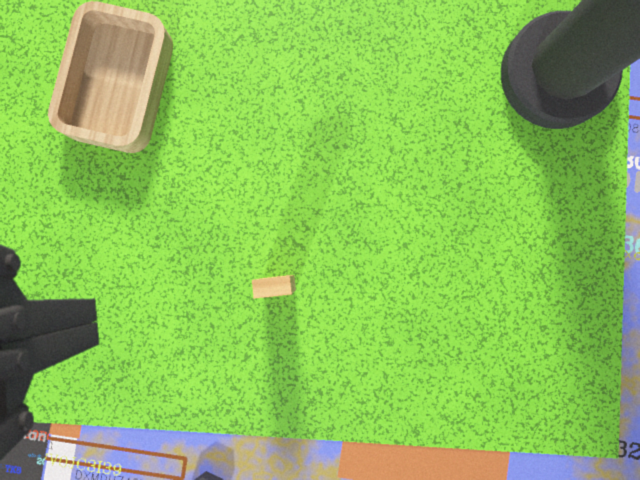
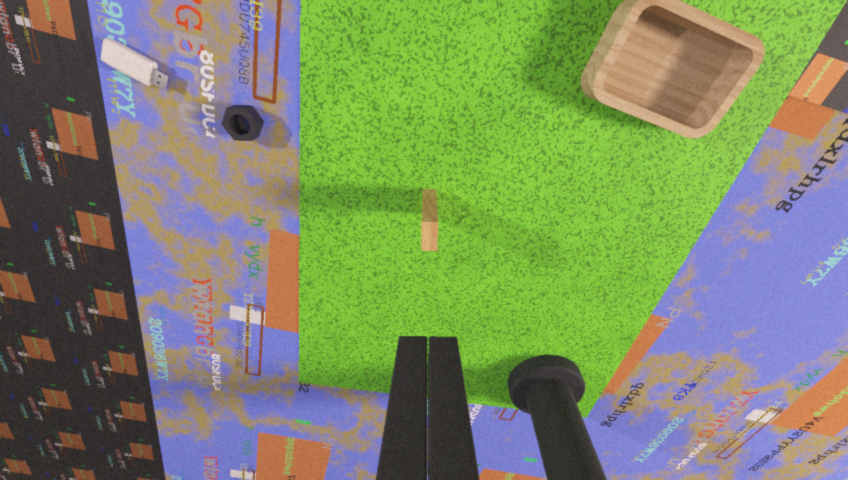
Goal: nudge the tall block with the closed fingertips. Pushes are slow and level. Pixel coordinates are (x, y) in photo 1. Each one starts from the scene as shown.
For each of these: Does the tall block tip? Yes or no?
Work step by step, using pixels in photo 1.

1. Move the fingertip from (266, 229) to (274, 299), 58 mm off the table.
Center of mass: (275, 285)
The push is 58 mm up, and the edge of the base is 6 mm past the center of mass.
Tipping takes table friction over about 0.1, and most tables have more.
Answer: Yes

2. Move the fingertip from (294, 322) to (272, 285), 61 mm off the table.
Center of mass: (275, 285)
The push is 61 mm up, and the edge of the base is 7 mm past the center of mass.
Tipping takes table friction over about 0.1, and most tables have more.
Answer: Yes
